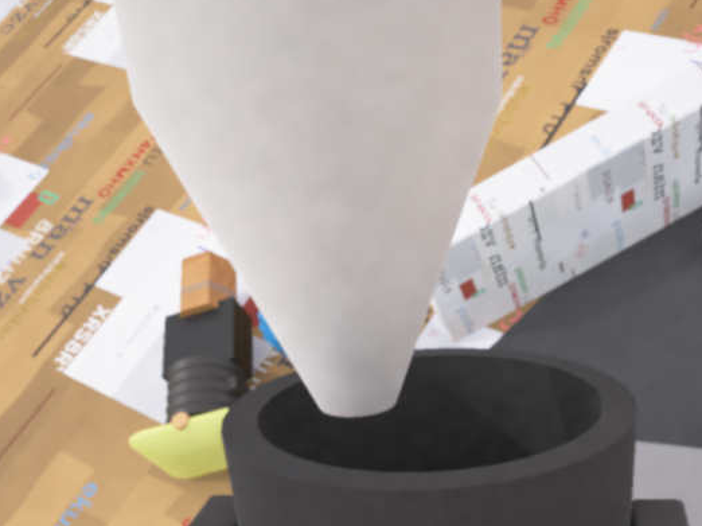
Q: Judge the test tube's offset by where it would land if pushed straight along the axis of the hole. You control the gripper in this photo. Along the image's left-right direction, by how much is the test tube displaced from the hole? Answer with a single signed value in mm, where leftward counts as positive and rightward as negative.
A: +6.4 mm
